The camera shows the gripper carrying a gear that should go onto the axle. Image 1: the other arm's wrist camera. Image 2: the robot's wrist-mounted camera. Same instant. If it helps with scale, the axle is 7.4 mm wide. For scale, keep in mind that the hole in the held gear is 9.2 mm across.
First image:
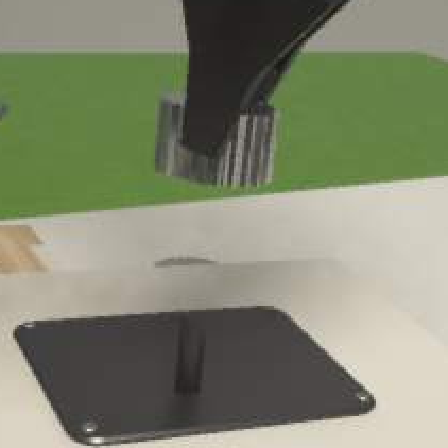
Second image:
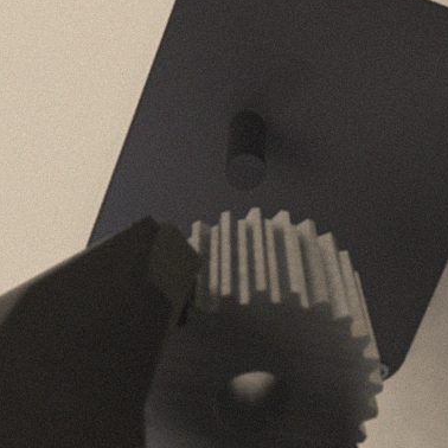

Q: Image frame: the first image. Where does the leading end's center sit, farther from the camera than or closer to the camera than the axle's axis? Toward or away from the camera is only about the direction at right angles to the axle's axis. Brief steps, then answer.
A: The first image: leading end at (212, 172), axle at (194, 315)
The second image: leading end at (248, 309), axle at (245, 172)
Let g be the gap along the axis, d the offset away from the first image's camera, and s the offset to the right in the first image
s ≈ 1.1 mm
In the first image it looks 39.0 mm out along the axis: 0.92 g + 0.39 d = 39.0
In the second image it looks 0.8 mm across the axis (right is positive): 0.75 d - 0.66 s = 0.8
Solving: g = 41.5 mm, d = 2.0 mm
Final answer: Farther

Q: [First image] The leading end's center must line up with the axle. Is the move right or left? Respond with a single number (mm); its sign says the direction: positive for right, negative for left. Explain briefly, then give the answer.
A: Leading end at (212, 172), axle at (194, 315)
Gap along the axis ≈ 41.5 mm
Pushed straight on, it lands at (198, 313)
Its miss has a component of 3.9 px right
Scale that way ≈ 3.56 px/mm
Offset = 3.9 / 3.56 = 1.1 mm
Final answer: -1.1

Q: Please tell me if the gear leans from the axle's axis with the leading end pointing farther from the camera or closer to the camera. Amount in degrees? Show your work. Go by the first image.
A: If it were straight, the gear would be seen about 74° from end-on
It's seen about 77° from end-on
Its tail end leans 77 - 74 = 3° farther from the camera, so its leading end points closer to the camera
Final answer: Closer, 3 degrees

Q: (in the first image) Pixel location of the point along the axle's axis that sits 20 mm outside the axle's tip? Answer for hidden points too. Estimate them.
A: (200, 249)

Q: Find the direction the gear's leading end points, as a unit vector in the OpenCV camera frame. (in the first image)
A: [-0.14, 0.94, 0.30]

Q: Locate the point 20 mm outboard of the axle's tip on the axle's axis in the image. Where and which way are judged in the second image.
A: (244, 223)

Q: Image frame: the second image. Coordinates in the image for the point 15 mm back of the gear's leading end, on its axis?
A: (251, 382)

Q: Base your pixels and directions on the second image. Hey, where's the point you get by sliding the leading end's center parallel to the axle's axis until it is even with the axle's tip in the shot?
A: (249, 182)

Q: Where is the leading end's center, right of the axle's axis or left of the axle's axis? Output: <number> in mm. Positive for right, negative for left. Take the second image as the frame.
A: 0.8

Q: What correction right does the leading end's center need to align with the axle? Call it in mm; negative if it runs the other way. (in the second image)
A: -0.8
